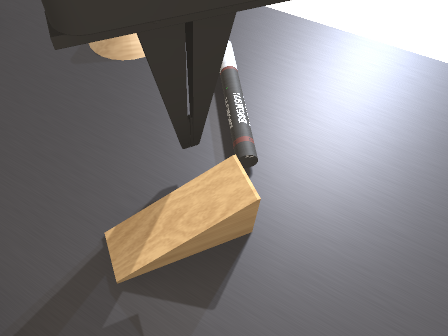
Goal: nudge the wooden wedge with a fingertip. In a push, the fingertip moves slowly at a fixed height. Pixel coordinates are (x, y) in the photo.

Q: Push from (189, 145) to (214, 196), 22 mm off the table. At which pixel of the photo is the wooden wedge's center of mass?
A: (197, 216)

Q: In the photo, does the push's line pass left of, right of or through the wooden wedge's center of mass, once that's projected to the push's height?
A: Right of it

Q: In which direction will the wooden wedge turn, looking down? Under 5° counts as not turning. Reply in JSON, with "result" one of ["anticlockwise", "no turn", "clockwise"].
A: {"result": "clockwise"}
